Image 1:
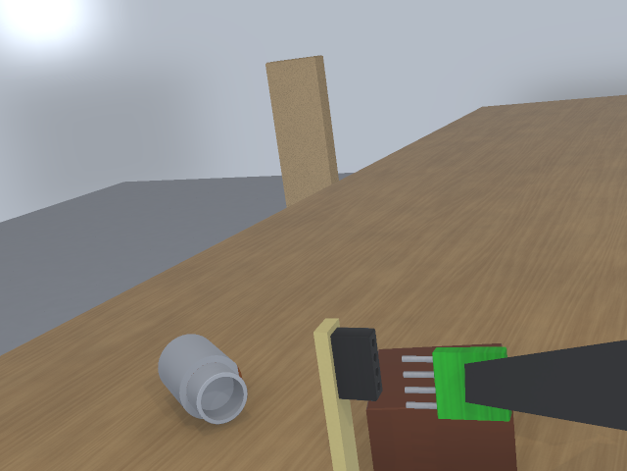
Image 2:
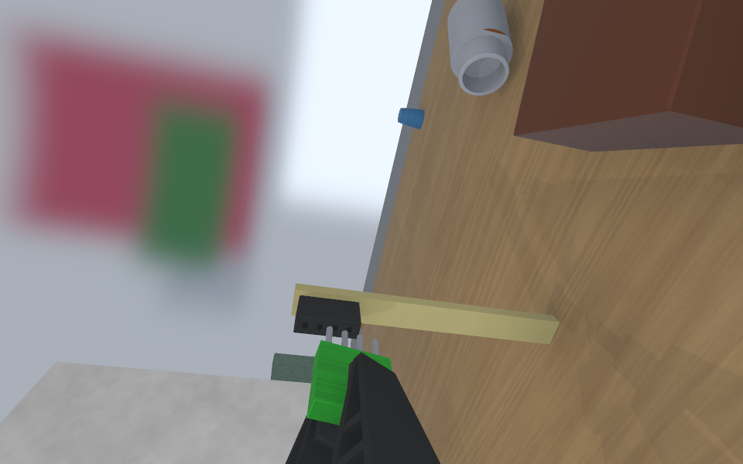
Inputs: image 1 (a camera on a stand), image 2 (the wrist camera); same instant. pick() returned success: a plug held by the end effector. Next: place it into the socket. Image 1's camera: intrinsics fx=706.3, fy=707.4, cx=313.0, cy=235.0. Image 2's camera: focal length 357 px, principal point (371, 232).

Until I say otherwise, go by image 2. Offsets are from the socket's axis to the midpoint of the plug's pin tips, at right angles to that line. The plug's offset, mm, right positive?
8.2 mm
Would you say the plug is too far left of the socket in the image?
No
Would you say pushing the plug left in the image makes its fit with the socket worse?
No
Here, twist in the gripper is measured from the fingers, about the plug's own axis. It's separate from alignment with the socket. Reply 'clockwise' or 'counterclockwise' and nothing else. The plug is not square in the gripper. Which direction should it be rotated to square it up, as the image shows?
clockwise
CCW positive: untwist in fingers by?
-19°
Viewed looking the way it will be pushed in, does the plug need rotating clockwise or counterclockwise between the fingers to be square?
clockwise
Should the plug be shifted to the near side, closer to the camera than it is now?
No
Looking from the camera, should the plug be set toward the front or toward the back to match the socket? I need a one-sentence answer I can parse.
It should be set toward the back.
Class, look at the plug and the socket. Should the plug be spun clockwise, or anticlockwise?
anticlockwise
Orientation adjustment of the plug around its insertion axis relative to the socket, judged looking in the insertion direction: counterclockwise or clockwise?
counterclockwise
